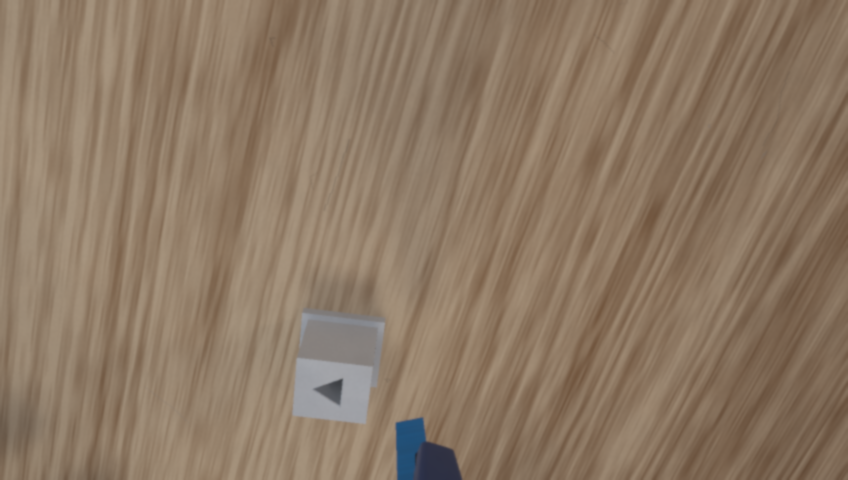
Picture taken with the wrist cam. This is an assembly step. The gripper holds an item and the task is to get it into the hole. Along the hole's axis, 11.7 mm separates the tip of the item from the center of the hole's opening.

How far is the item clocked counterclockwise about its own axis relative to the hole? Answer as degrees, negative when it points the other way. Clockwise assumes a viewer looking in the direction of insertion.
-12

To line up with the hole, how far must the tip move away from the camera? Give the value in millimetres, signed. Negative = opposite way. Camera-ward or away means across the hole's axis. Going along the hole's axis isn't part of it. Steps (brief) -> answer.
Tip at x=410, y=427, hole at x=331, y=391
Gap along the axis ≈ 11.7 mm
Pushed straight in, it lands at x=411, y=402
Its miss has a component of 1.5 px away from the camera
Scale that way ≈ 2.85 px/mm
Offset = 1.5 / 2.85 = 0.5 mm
Answer: -0.5

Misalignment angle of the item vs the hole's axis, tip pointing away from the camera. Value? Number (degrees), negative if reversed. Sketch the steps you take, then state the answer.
If it were straight, the item would be seen about 37° from end-on
It's seen about 20° from end-on
Its rear end leans 37 - 20 = 17° toward the camera, so its tip points away from the camera
Answer: 17

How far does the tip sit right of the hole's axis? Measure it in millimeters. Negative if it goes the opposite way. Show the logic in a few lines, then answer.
Tip at x=410, y=427, hole at x=331, y=391
Gap along the axis ≈ 11.7 mm
Pushed straight in, it lands at x=411, y=402
Its miss has a component of 80.7 px right
Scale that way ≈ 3.43 px/mm
Offset = 80.7 / 3.43 = 23.5 mm
Answer: 23.5
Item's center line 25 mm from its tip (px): x=413, y=462
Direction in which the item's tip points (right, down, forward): [-0.04, -0.11, 0.99]
